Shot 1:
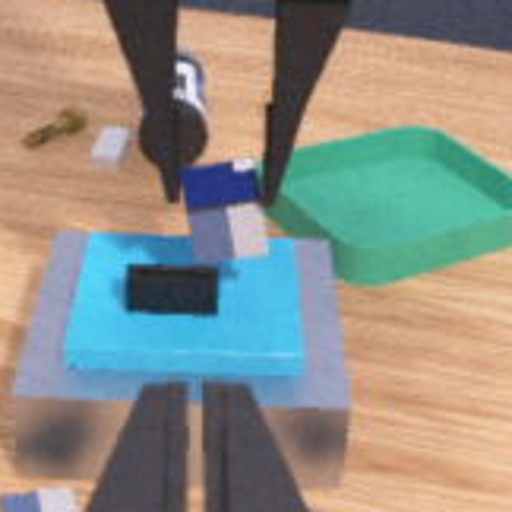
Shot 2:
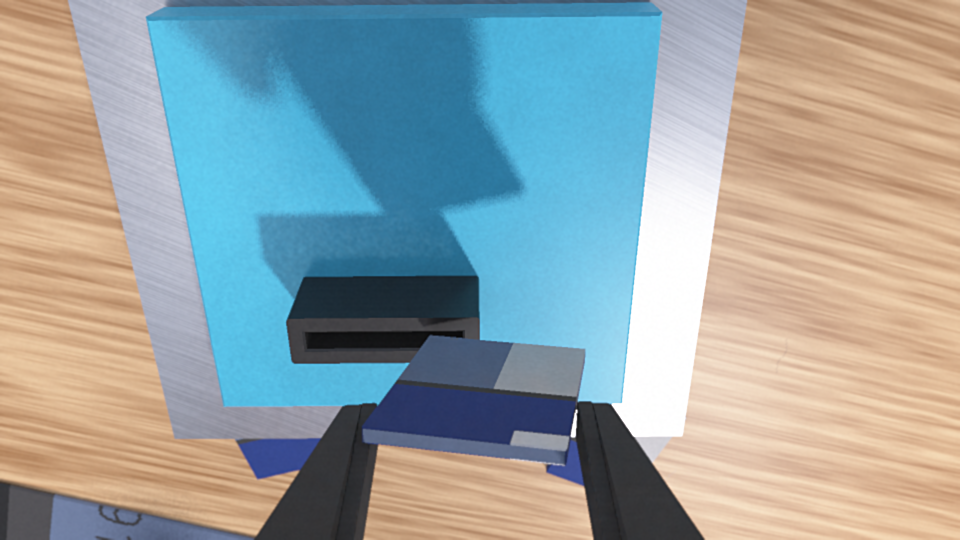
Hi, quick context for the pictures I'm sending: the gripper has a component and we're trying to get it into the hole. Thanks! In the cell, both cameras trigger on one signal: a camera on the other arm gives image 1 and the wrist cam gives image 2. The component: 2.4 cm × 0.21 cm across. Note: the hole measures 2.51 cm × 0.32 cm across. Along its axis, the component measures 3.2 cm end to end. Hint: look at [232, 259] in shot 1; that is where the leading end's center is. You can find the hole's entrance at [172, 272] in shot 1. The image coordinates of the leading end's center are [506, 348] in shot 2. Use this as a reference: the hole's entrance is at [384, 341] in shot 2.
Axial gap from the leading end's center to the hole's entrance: 4.7 mm
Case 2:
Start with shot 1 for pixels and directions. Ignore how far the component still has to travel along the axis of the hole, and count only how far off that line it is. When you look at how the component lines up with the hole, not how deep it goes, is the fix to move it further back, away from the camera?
No
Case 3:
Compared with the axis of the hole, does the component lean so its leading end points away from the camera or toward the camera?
Toward
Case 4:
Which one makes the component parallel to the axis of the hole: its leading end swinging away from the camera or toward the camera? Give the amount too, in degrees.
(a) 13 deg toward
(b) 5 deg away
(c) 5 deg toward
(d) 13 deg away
d
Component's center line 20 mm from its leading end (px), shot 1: [222, 199]
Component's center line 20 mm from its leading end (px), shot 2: [481, 402]
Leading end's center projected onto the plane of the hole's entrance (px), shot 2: [505, 331]
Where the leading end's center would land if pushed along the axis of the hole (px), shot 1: [232, 271]
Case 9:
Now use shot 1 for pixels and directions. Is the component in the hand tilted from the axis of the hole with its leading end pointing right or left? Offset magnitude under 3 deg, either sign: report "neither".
Right
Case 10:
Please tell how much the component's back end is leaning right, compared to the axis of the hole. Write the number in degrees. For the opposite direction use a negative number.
-11
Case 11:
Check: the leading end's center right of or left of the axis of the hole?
Right
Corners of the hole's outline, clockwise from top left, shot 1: [134, 268], [211, 270], [211, 276], [133, 273]
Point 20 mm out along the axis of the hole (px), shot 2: [369, 421]
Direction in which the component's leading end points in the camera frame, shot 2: [0.20, -0.26, 0.94]
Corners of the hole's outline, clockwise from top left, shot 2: [304, 333], [462, 332], [463, 348], [306, 350]
